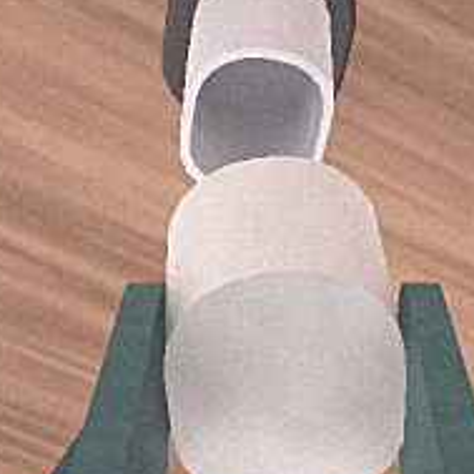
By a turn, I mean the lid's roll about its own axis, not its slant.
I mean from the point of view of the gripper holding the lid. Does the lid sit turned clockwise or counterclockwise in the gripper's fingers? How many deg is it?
Counterclockwise, 4°
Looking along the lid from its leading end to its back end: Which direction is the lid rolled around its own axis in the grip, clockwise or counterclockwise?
Clockwise
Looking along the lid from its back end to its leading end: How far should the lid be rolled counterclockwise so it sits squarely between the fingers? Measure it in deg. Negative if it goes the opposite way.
-4
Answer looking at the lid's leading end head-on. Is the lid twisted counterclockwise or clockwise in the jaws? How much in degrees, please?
Clockwise, 4°
